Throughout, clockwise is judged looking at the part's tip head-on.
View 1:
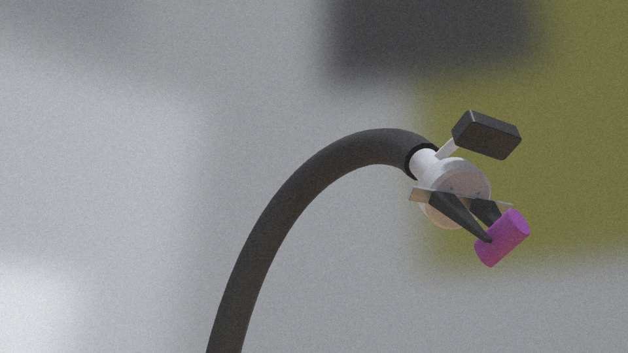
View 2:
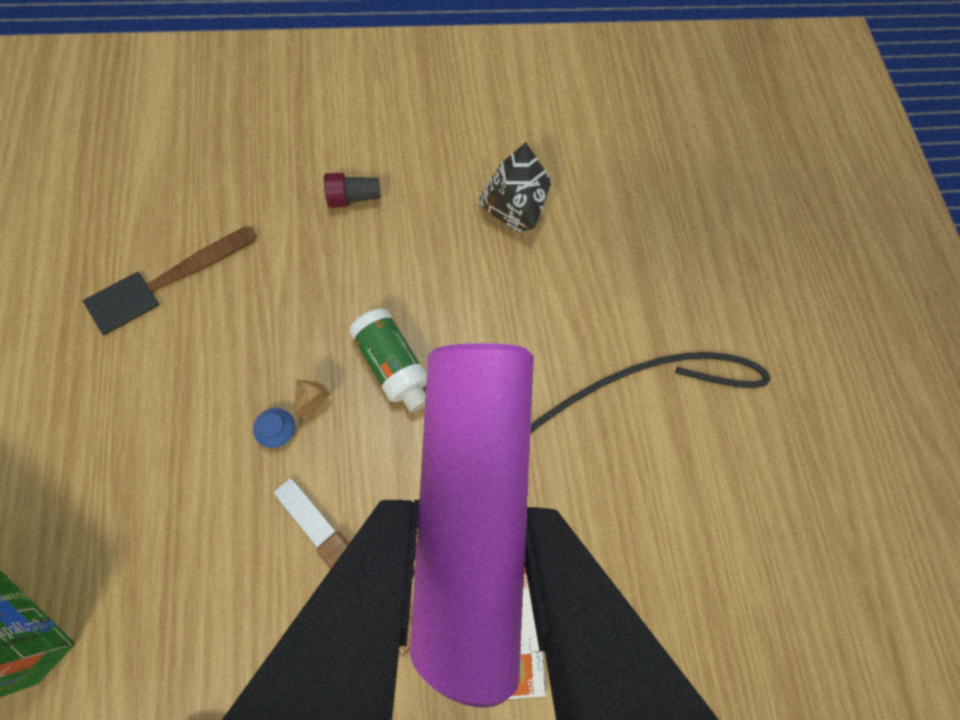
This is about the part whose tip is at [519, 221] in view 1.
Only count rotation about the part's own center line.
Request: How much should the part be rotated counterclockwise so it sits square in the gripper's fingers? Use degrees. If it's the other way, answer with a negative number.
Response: -16
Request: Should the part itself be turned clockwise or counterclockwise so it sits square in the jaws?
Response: Clockwise
